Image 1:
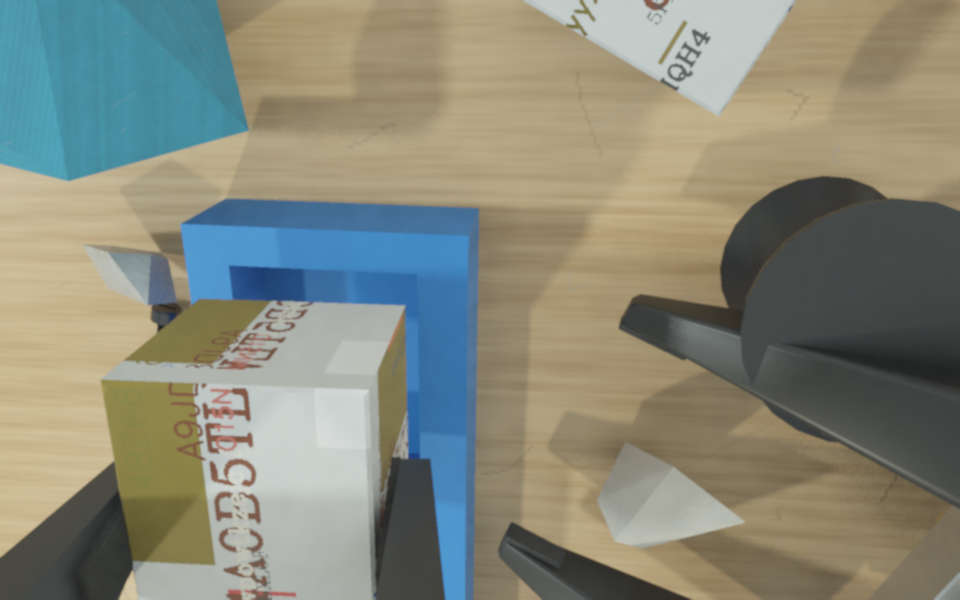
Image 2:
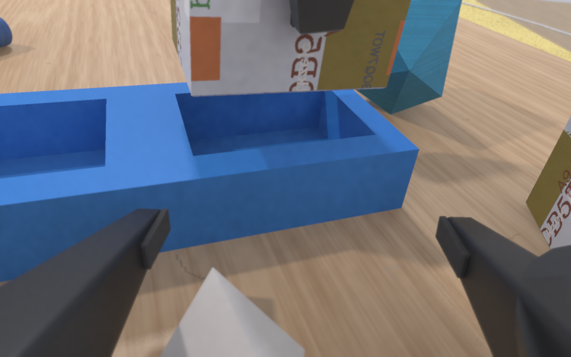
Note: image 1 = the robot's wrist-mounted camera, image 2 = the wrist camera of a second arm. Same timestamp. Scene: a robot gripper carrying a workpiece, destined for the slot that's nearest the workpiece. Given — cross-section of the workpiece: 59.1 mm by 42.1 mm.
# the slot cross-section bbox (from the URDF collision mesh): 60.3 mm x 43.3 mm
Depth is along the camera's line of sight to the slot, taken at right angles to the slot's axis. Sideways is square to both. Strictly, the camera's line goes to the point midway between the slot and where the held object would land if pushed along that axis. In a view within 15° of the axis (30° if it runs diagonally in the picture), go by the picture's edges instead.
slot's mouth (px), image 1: (329, 388)
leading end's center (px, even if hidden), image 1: (311, 429)
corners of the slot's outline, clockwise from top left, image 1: (228, 265), (417, 274), (420, 499), (254, 487)
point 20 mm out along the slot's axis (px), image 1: (303, 432)
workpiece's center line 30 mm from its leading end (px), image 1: (266, 513)
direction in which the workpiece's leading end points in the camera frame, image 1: [0.05, -0.34, 0.94]
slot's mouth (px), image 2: (270, 113)
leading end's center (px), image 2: (274, 63)
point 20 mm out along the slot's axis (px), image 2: (273, 57)
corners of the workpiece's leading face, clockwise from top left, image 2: (174, 41), (330, 41), (382, 88), (193, 96)
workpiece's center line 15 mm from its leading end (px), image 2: (279, 16)
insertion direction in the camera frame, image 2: [-0.07, 0.82, 0.57]
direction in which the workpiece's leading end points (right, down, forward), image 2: [-0.12, 0.80, 0.59]
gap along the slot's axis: 18 mm
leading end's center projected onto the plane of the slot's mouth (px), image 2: (271, 114)
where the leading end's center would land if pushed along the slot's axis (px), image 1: (334, 389)
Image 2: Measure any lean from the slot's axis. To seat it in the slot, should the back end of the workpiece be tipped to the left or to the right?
left
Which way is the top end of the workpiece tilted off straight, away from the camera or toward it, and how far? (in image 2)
Toward the camera, 2 degrees
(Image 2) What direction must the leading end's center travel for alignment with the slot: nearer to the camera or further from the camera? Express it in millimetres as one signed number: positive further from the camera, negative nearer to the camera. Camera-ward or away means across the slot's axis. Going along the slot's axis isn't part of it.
1
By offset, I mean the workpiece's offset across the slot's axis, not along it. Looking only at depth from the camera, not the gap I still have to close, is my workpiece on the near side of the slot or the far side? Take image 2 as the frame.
It's on the near side.
